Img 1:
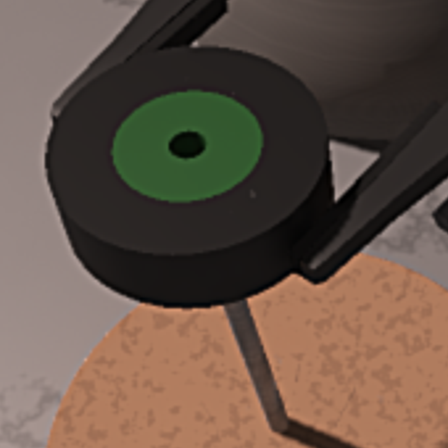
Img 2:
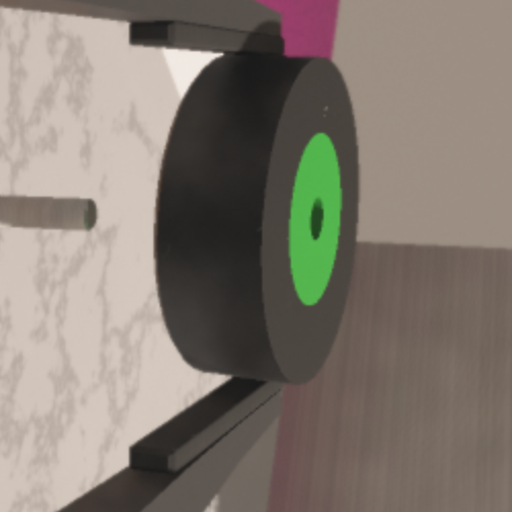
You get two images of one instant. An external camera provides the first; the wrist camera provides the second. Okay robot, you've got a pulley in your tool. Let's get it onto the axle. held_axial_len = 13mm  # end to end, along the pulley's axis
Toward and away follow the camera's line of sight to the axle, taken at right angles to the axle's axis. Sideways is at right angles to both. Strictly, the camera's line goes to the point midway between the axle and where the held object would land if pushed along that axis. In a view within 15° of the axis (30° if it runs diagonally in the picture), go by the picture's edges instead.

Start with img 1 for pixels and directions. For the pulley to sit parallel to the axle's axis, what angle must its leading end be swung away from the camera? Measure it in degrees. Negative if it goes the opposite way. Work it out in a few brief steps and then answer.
If it were straight, the pulley would be seen about 36° from end-on
It's seen about 42° from end-on
Its tail end leans 42 - 36 = 6° away from the camera, so its leading end points toward the camera
Answer: 6
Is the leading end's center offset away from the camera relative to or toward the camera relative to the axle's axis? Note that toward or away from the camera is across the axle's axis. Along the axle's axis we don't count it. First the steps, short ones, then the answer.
Img 1: leading end at (201, 205), axle at (218, 260)
Img 2: leading end at (218, 210), axle at (92, 214)
Let g be the gap along the axis, d the offset away from img 1's camera, and s the offset to the right in img 1
s ≈ 0.5 mm
In img 1 it looks 8.6 mm out along the axis: 0.56 g + 0.83 d = 8.6
In img 2 it looks 15.9 mm out along the axis: 0.93 g - 0.17 d - 0.33 s = 15.9
Solving: g = 17.1 mm, d = -1.2 mm
Answer: Toward
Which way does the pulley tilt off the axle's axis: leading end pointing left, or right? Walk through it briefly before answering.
Leading end at (201, 205)
10 mm back along its center line: (191, 159)
If it were straight, that would be at (187, 165)
The difference has a component of 5.9 px right
At about 7.04 px/mm, that's 5.9 / 7.04 = 0.8 mm
Its tail end leans asin(0.8 / 10) = 5° that way, so its leading end points left
Answer: Left
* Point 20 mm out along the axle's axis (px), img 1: (192, 188)
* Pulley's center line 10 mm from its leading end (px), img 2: (293, 216)
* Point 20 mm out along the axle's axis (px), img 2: (240, 221)
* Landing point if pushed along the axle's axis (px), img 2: (93, 205)
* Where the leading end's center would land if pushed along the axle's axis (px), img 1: (223, 265)
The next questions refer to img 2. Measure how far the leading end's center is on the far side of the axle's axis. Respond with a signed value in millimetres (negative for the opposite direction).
0.1
